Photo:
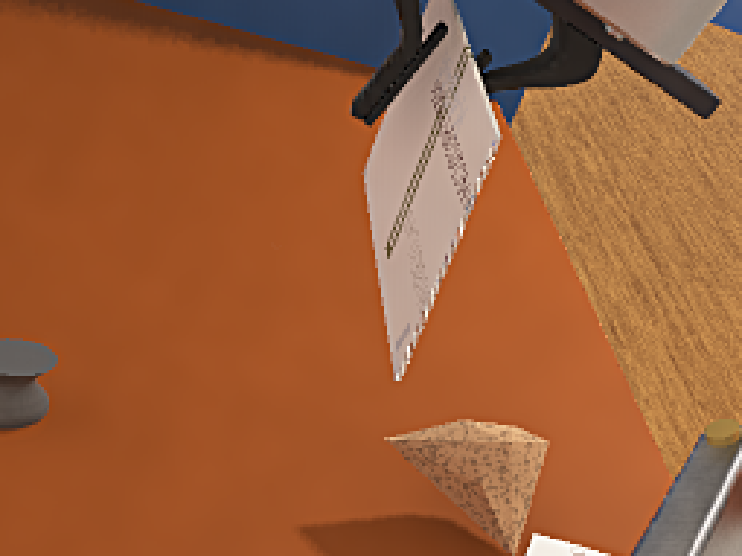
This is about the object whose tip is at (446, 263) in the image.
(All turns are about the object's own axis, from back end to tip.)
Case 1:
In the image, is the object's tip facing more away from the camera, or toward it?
toward
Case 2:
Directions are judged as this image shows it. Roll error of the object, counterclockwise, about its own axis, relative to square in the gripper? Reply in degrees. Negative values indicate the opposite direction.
16.3
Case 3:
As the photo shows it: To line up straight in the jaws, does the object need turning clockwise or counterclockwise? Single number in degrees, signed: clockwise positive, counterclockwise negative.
16.3
